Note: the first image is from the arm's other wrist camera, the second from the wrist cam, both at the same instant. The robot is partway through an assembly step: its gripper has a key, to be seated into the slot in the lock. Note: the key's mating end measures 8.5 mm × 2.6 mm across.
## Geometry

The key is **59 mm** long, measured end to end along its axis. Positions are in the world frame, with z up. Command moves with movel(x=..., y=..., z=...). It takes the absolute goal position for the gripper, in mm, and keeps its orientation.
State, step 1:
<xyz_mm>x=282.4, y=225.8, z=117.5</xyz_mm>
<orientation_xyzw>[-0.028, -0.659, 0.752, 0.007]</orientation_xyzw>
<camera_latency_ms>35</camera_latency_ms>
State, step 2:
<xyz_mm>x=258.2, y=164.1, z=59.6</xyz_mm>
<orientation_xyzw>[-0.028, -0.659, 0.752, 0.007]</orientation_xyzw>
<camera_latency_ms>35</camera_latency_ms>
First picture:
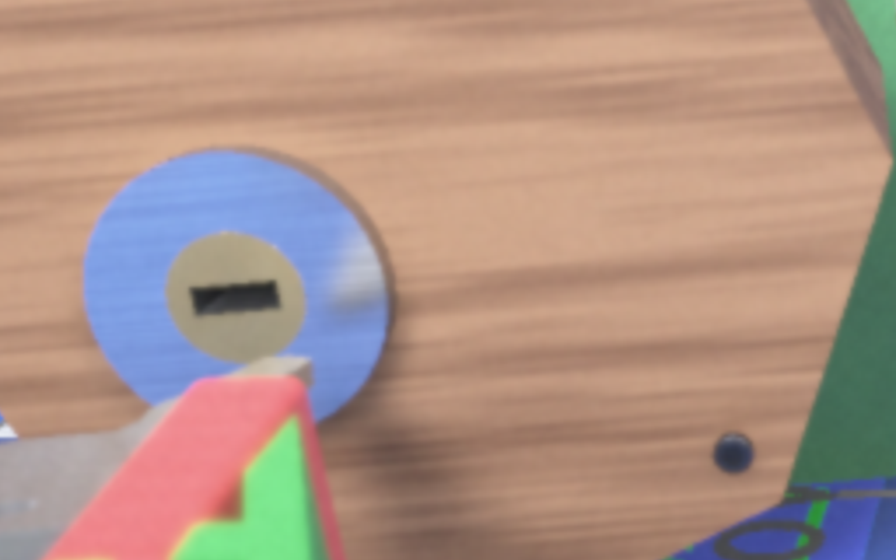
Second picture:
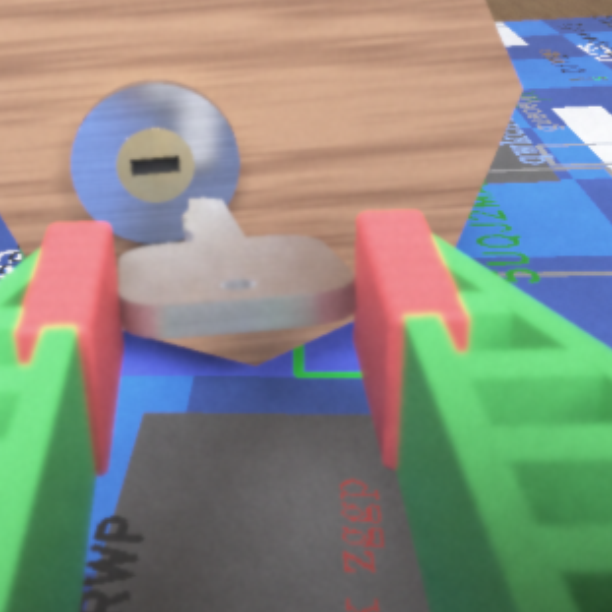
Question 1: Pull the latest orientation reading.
[-0.028, -0.659, 0.752, 0.007]

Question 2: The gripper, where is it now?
x=258.2, y=164.1, z=59.6
